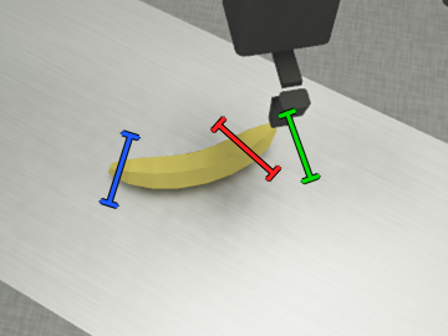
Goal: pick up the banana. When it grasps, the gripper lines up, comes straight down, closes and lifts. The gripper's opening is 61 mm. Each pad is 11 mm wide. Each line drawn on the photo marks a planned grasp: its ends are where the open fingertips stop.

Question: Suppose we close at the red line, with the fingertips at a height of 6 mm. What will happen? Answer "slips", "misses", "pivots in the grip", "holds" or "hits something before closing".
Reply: holds
